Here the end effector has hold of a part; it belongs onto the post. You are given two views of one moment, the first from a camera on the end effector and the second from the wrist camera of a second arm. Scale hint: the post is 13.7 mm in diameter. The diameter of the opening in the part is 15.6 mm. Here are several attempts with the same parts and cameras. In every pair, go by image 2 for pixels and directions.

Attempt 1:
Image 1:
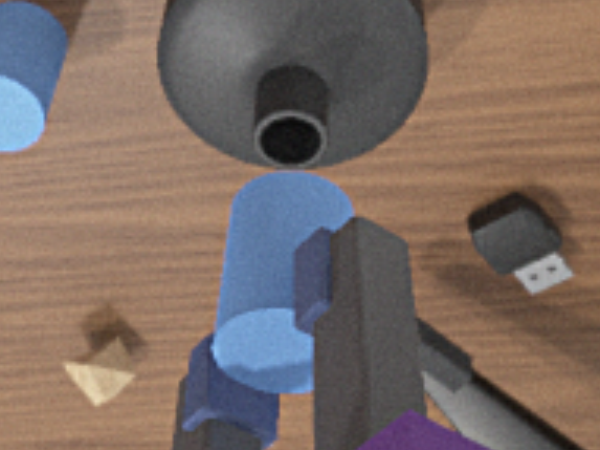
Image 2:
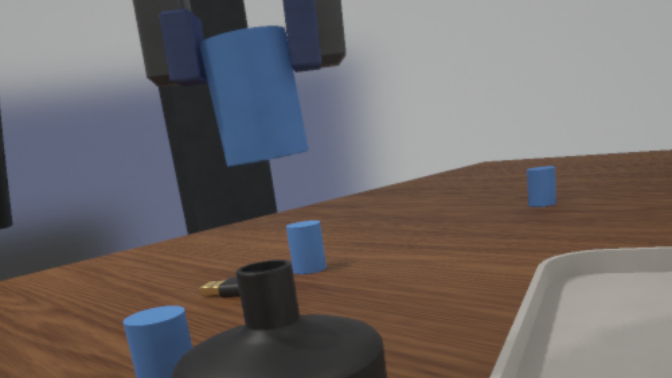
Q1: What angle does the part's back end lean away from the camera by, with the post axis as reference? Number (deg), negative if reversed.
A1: +1
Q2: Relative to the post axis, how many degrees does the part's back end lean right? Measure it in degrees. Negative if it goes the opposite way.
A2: -3
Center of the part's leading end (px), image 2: (268, 158)

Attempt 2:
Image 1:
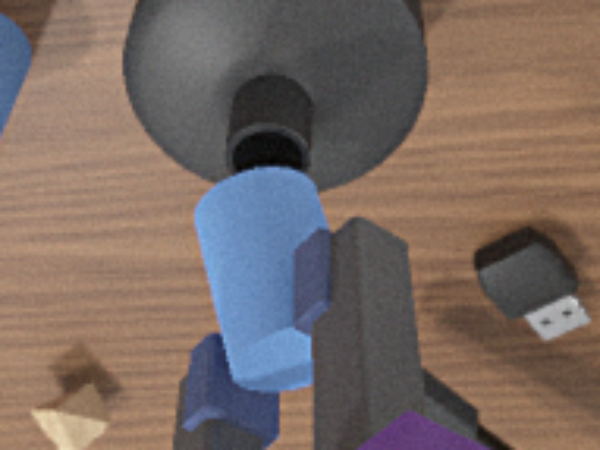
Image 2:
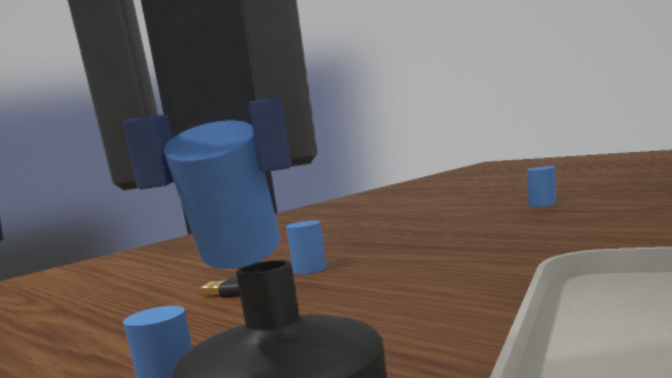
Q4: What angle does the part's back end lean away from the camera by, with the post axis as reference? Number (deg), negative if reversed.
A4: -21
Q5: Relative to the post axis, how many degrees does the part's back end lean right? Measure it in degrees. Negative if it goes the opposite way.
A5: -5
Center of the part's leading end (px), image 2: (240, 245)

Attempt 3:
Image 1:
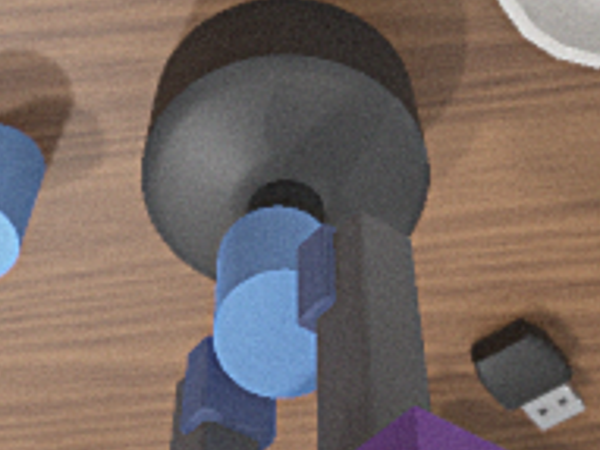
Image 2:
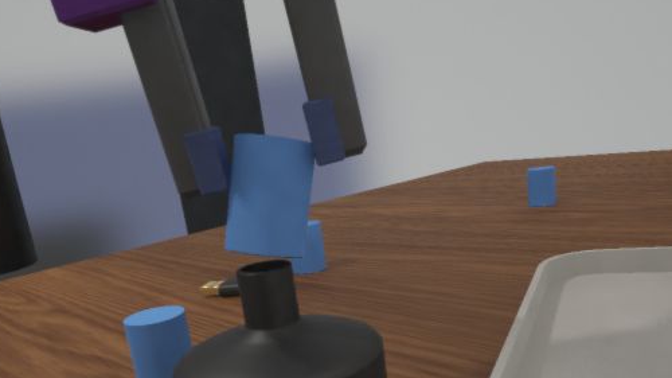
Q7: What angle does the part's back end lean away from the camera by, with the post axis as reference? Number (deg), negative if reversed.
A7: +6
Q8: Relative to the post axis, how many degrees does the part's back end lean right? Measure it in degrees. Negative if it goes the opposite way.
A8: +15
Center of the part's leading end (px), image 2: (264, 253)

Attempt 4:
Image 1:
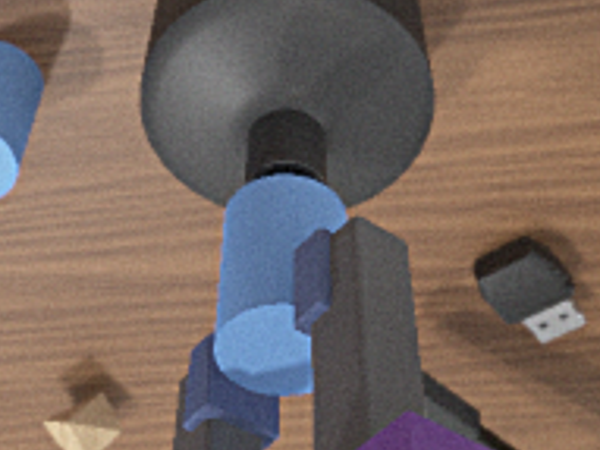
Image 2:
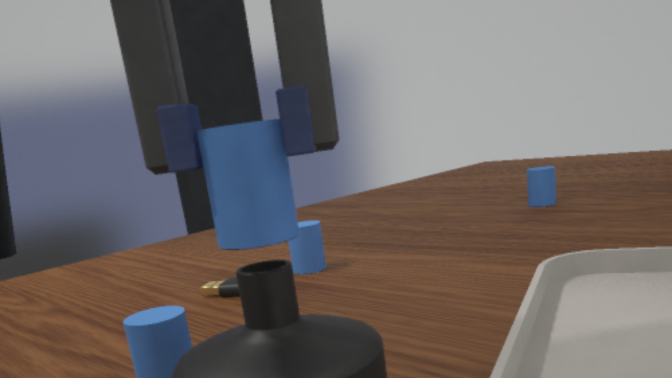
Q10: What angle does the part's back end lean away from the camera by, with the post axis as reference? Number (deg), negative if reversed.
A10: 0
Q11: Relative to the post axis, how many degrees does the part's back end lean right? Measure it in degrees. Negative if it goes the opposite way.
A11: 0
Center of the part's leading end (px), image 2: (259, 240)
